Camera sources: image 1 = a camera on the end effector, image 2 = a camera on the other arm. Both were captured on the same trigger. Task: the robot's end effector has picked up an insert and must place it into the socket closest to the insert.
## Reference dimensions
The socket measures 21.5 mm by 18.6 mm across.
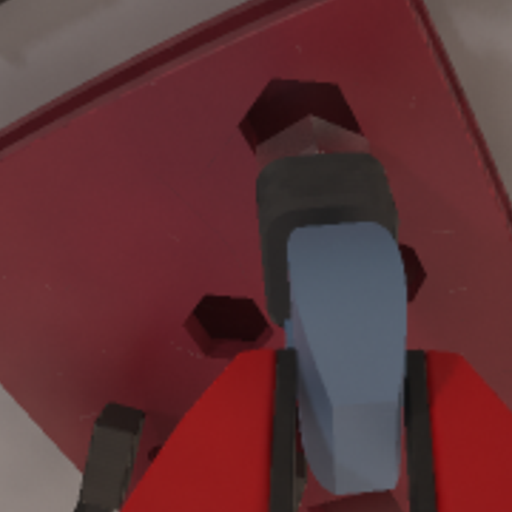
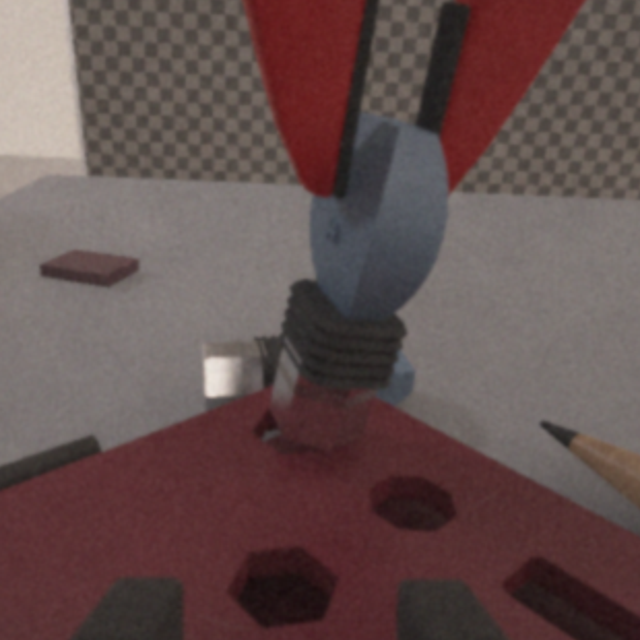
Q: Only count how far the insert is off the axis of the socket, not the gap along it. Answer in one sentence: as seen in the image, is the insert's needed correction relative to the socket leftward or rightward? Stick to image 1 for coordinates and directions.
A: Its needed correction is leftward.

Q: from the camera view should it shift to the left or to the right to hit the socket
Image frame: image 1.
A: to the left

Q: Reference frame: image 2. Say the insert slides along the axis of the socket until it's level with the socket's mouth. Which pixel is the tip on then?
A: [313, 439]

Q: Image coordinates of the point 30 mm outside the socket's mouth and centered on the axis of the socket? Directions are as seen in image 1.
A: [282, 225]

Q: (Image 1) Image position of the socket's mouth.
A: [301, 130]

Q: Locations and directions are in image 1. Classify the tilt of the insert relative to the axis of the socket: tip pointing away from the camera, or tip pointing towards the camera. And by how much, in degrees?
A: Towards, 1°

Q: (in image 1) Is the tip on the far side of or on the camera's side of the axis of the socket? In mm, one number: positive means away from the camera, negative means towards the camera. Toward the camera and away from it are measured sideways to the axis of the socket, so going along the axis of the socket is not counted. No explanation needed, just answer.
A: 4.4

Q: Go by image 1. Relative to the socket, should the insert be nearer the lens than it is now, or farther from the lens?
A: Nearer

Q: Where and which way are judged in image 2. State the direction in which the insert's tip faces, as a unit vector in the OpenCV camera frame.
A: [-0.21, 0.87, 0.45]

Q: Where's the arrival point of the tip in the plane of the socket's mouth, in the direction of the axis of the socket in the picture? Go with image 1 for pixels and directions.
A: [314, 156]

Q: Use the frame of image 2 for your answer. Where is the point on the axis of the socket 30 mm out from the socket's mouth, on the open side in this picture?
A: [304, 304]

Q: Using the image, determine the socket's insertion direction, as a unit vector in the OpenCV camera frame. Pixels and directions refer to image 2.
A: [-0.04, 0.88, 0.47]

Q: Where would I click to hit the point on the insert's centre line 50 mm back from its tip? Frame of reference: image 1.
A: [351, 374]

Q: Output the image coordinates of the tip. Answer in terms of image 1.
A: [312, 167]

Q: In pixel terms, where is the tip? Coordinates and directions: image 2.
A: [314, 423]

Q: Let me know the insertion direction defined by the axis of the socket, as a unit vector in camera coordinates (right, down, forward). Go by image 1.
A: [0.06, -0.71, 0.70]

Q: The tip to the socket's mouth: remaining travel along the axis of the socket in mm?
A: 4.0 mm

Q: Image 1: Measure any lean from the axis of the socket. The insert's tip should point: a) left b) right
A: b

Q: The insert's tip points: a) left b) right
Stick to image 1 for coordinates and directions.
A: a

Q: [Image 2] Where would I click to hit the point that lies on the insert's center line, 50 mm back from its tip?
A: [378, 195]

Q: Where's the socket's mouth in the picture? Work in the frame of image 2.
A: [298, 428]

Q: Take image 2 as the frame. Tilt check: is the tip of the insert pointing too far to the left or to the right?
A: left

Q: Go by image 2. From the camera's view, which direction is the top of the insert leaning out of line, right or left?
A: Right
